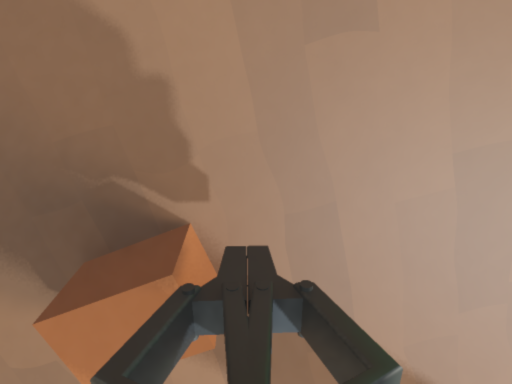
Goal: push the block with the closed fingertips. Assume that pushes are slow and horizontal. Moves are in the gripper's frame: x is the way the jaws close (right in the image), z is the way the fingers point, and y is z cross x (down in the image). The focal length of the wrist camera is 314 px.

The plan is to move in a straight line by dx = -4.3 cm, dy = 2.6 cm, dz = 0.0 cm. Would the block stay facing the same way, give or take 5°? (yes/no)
yes

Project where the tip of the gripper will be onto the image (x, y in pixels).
(155, 308)

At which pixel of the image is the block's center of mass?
(142, 300)

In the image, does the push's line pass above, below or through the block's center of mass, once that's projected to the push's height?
Through it

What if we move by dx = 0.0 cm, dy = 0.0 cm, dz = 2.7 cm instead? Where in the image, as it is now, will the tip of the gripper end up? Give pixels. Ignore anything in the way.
(246, 231)

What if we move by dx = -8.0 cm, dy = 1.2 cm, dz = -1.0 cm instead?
(56, 301)
